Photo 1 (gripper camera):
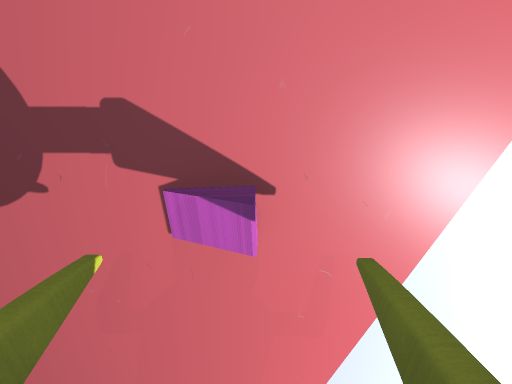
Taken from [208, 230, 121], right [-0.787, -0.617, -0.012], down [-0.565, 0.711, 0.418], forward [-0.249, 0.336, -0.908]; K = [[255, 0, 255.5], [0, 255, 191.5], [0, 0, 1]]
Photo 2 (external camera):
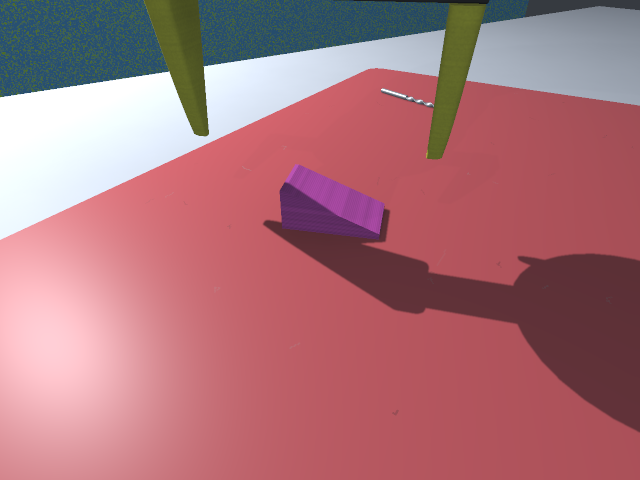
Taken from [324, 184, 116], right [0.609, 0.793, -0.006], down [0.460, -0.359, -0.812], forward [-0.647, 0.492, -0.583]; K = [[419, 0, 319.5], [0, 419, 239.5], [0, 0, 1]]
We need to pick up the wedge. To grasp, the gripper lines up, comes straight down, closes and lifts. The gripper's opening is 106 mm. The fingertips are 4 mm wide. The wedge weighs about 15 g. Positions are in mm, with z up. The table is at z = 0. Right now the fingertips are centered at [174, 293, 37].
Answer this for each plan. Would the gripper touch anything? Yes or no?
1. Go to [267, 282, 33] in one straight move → No
